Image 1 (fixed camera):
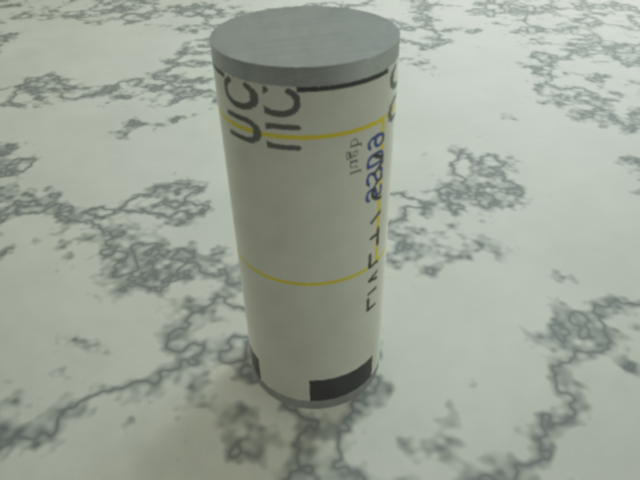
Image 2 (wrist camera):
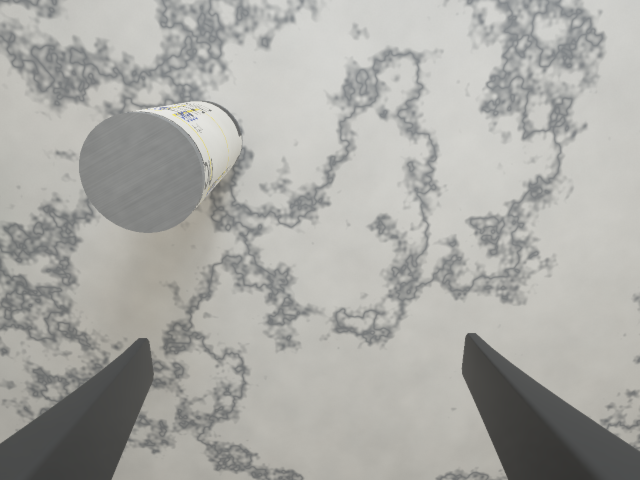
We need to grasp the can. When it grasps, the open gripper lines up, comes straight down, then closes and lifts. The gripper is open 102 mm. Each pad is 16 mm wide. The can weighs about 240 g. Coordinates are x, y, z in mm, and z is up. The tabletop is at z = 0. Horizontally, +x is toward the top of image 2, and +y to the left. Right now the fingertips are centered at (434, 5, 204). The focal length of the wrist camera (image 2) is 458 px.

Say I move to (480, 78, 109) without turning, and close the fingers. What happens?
It's held firmly, and lifts cleanly.

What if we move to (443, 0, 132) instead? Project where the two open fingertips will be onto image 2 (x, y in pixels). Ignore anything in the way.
(210, 252) and (427, 250)
